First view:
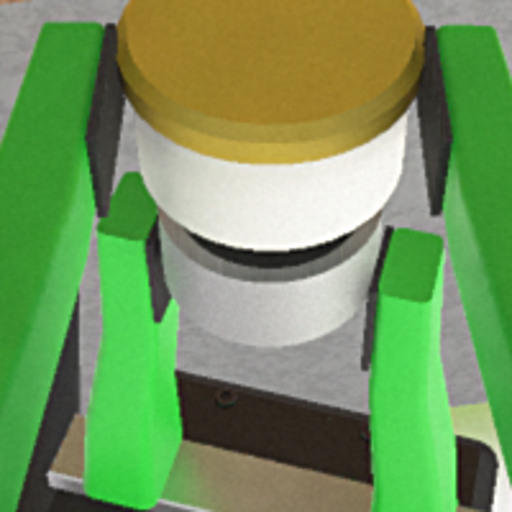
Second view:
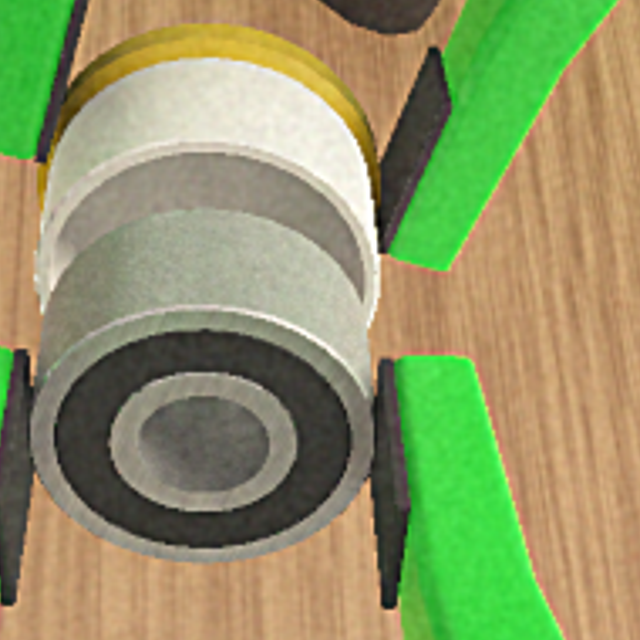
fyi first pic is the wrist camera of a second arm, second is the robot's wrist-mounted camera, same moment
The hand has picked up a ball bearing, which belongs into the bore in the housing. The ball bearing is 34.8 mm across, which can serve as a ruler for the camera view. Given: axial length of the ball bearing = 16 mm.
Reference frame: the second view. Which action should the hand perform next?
It's lined up and straight, so guide it straight in.
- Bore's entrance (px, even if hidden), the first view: (272, 148)
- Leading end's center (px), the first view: (271, 192)
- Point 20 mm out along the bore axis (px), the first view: (271, 235)
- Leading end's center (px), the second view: (206, 344)
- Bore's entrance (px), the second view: (208, 288)
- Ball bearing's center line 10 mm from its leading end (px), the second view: (204, 406)
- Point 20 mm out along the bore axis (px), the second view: (205, 406)
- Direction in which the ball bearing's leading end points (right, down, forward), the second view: [-0.05, -0.67, 0.74]
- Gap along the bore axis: 9.8 mm
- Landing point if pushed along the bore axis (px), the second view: (207, 289)
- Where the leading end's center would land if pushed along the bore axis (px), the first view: (271, 147)
